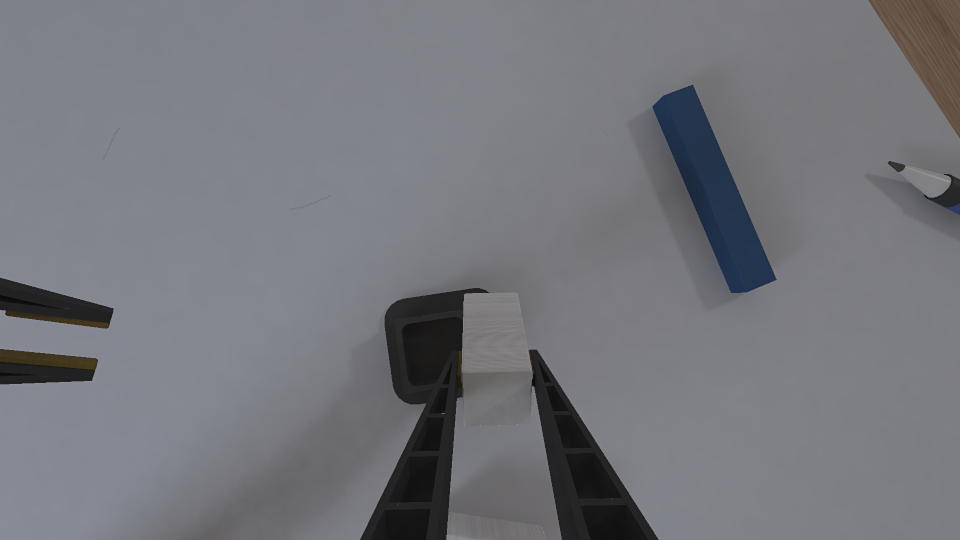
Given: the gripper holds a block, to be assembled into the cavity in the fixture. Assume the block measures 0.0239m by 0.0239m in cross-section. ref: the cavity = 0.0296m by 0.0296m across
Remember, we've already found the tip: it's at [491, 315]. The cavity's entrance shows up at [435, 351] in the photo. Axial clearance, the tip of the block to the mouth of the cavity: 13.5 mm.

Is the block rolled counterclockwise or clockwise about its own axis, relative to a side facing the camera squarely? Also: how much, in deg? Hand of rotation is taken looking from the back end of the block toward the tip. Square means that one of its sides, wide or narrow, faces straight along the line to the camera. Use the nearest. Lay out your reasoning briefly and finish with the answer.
Across its tip, its midline runs from [465, 316] to [516, 315]
Square to the camera, that would run from [465, 317] to [516, 313]
So it's rolled about 3° clockwise
=> clockwise, 3°

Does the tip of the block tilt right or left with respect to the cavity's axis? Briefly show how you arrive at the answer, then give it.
Tip at [491, 315]
50 mm back along its center line: [496, 386]
If it were straight, that would be at [501, 318]
The difference has a component of 3.9 px left
At about 2.82 px/mm, that's 3.9 / 2.82 = 1.4 mm
Its back end leans asin(1.4 / 50) = 2° that way, so its tip points right
=> right

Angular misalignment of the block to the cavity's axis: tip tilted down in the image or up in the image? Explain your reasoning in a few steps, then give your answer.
Tip at [491, 315]
50 mm back along its center line: [496, 386]
If it were straight, that would be at [501, 318]
The difference has a component of 69.4 px down in the image
At about 2.86 px/mm, that's 69.4 / 2.86 = 24.3 mm
Its back end leans asin(24.3 / 50) = 29° that way, so its tip points up in the image
=> up

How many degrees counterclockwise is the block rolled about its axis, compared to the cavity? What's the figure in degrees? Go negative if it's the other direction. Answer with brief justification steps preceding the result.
Across its tip, its midline runs from [465, 316] to [516, 315]
Matched to the cavity, that would run from [465, 318] to [516, 312]
So it's rolled about 7° clockwise
=> -7

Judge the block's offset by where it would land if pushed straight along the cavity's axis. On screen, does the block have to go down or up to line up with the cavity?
Down

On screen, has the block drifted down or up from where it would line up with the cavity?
Up
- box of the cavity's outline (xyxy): [400, 315, 471, 387]
